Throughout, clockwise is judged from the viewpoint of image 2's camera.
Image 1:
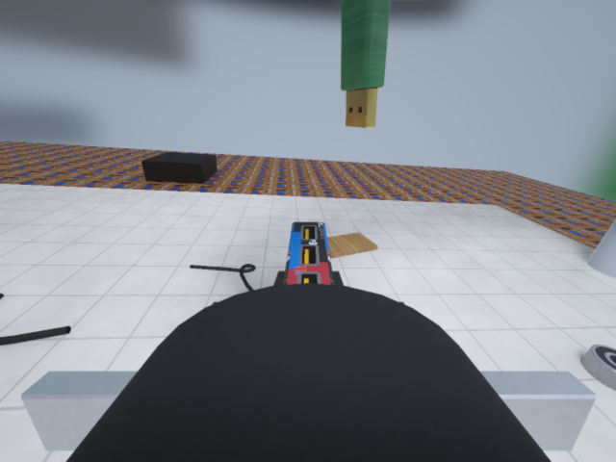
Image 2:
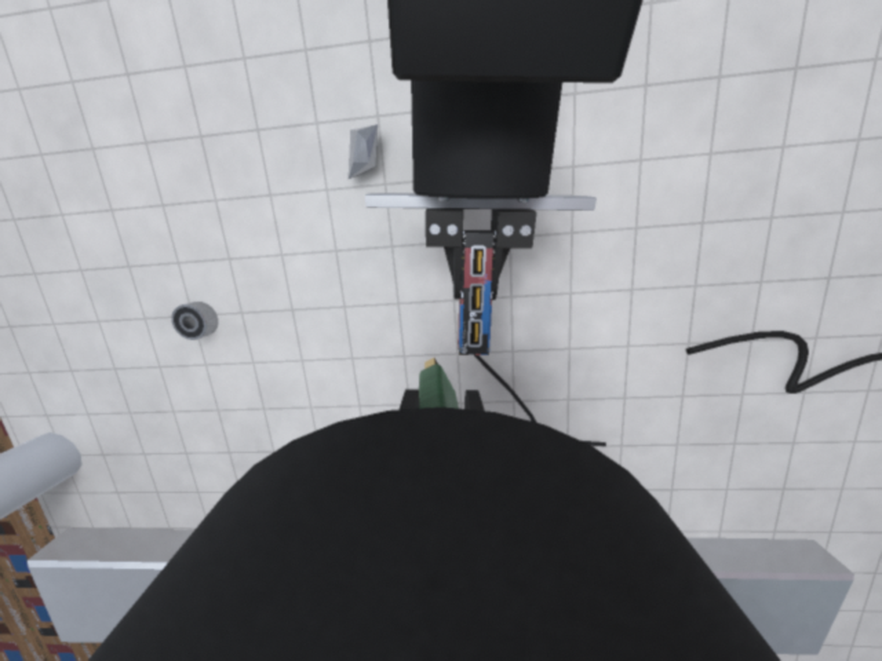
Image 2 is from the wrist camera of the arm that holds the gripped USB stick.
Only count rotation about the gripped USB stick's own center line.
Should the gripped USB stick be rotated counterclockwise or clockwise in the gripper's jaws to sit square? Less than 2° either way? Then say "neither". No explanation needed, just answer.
Clockwise
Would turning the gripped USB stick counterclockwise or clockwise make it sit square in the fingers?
Clockwise
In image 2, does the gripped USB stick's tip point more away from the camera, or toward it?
Away
